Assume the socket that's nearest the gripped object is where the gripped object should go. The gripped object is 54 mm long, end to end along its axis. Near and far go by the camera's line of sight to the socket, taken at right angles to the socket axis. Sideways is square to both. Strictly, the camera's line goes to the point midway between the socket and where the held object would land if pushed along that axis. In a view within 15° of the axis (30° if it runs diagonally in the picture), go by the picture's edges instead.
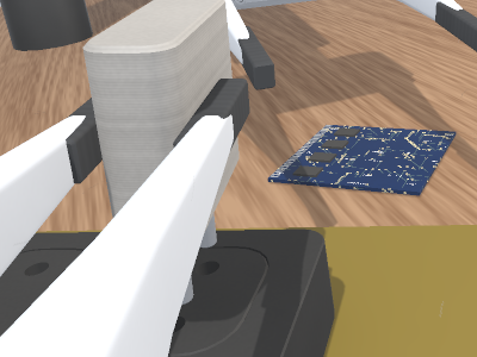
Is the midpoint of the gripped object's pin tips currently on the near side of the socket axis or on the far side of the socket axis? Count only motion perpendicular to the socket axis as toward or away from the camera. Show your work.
Leading end at [195, 269], socket at [190, 294]
Gap along the axis ≈ 6.2 mm
Pushed straight in, it lands at [200, 294]
Its miss has a component of 2.7 px to the near side
Scale that way ≈ 2.67 px/mm
Offset = 2.7 / 2.67 = 1.0 mm
=> near side
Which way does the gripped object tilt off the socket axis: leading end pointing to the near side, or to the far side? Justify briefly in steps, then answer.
If it were straight, the gripped object would be seen about 59° from end-on
It's seen about 56° from end-on
Its top leans 59 - 56 = 3° to the near side, so its leading end points to the far side
=> far side
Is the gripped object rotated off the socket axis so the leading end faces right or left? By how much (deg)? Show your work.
Leading end at [195, 269]
50 mm back along its center line: [166, 36]
If it were straight, that would be at [142, 36]
The difference has a component of 22.6 px right
At about 5.84 px/mm, that's 22.6 / 5.84 = 3.9 mm
Its top leans asin(3.9 / 50) = 4° that way, so its leading end points left
=> left, 4 deg
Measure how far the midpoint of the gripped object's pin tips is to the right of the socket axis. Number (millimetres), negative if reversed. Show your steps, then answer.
Leading end at [195, 269], socket at [190, 294]
Gap along the axis ≈ 6.2 mm
Pushed straight in, it lands at [200, 294]
Its miss has a component of 10.1 px right
Scale that way ≈ 5.02 px/mm
Offset = 10.1 / 5.02 = 2.0 mm
=> 2.0
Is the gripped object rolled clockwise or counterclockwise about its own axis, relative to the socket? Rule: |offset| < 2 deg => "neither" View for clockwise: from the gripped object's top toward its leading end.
counterclockwise
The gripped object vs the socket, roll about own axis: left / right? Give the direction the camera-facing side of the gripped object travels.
right
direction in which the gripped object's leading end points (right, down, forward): [0.00, 0.93, 0.36]
